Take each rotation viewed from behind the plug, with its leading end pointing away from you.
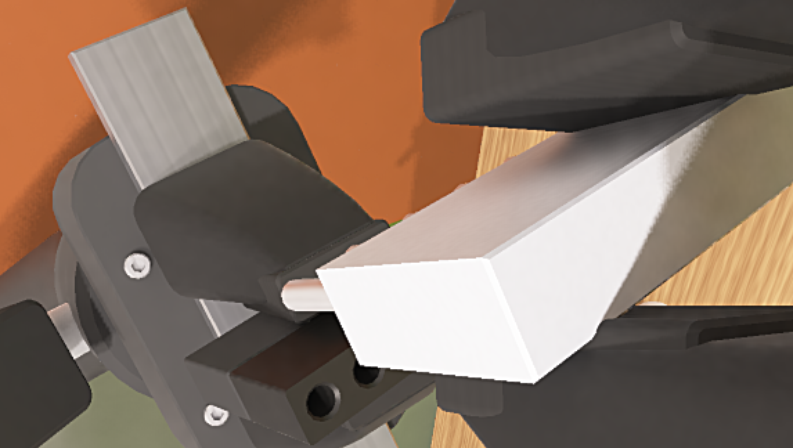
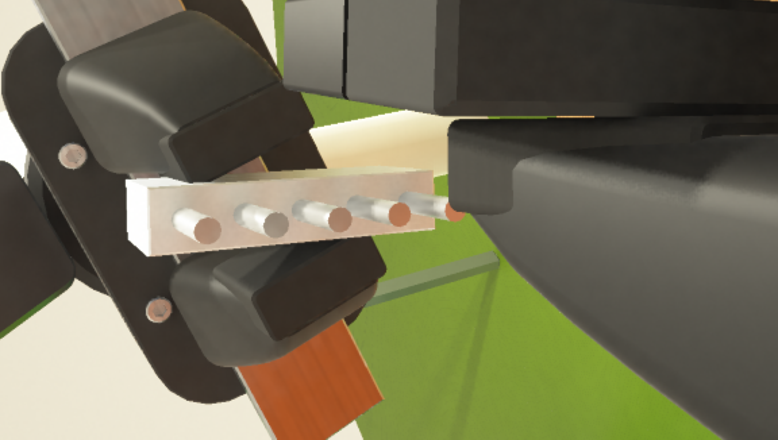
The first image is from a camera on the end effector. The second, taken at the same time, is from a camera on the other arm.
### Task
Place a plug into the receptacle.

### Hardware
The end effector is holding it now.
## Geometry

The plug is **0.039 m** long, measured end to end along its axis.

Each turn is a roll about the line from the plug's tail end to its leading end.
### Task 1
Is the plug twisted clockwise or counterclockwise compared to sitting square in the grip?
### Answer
counterclockwise
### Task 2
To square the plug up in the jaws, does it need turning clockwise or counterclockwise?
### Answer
clockwise
